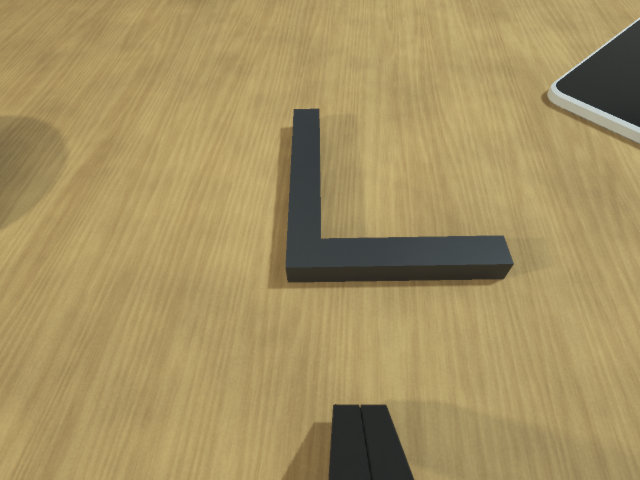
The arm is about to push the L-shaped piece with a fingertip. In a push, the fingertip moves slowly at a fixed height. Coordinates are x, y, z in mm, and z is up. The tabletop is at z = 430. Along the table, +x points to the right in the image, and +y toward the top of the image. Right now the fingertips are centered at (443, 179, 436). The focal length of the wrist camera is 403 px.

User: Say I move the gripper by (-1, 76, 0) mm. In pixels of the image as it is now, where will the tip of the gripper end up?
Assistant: (346, 235)

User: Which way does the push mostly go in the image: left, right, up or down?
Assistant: up

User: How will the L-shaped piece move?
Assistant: It slides along with almost no turn.
